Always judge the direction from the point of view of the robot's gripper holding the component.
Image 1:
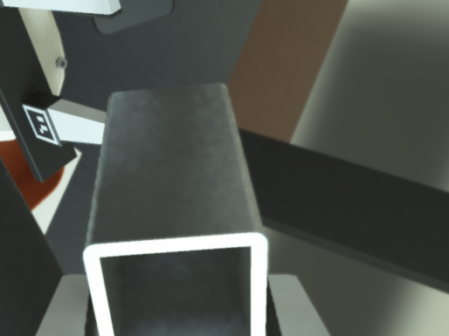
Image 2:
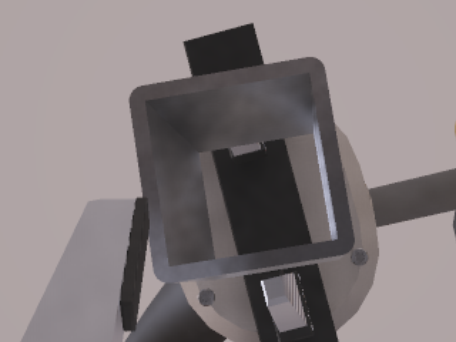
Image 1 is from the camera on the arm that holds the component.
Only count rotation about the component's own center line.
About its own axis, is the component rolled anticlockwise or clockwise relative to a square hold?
anticlockwise
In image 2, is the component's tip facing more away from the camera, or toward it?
toward
